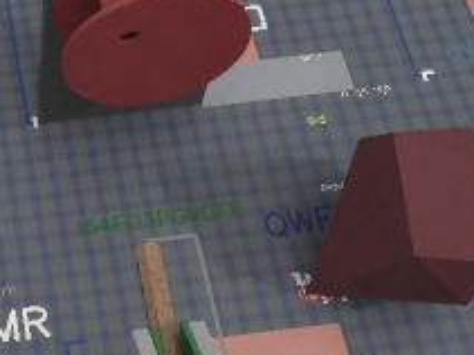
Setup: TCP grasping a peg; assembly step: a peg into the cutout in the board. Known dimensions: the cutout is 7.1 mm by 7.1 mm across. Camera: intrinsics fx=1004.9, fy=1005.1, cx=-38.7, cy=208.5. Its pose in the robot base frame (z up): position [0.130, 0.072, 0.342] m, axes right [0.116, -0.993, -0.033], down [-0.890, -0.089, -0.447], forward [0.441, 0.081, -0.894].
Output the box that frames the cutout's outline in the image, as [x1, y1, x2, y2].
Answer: [119, 31, 142, 45]

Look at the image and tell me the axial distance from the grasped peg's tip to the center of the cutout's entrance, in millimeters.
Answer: 71.6 mm

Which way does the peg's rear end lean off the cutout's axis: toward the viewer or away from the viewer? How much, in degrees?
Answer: 0°

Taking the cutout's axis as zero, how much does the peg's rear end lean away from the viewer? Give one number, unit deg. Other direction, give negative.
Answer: 0

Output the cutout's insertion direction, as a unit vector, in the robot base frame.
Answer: [0.97, 0.24, 0.00]

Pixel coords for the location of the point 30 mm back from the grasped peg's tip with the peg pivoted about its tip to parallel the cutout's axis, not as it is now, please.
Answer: (169, 347)

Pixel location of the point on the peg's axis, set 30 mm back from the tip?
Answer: (166, 347)

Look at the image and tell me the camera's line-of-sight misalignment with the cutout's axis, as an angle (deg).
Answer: 56°

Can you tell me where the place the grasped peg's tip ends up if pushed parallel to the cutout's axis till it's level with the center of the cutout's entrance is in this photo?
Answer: (100, 41)

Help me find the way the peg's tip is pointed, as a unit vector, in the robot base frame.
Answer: [0.98, 0.21, 0.00]

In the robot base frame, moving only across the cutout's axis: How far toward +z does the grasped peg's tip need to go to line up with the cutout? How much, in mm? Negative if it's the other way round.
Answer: -0.3

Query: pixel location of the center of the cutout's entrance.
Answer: (130, 38)

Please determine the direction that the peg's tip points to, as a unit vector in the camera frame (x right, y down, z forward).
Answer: [-0.09, -0.89, 0.45]

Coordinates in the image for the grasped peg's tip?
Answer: (146, 246)

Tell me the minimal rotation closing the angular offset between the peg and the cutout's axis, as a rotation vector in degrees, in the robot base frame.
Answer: [0, 0, 2]
